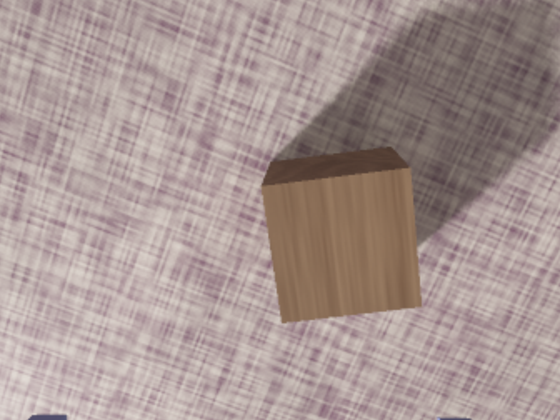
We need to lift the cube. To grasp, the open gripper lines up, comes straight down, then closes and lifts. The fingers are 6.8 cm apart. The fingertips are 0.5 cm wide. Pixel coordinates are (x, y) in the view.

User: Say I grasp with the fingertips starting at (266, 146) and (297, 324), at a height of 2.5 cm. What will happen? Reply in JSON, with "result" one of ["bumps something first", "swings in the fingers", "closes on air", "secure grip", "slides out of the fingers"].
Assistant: {"result": "secure grip"}
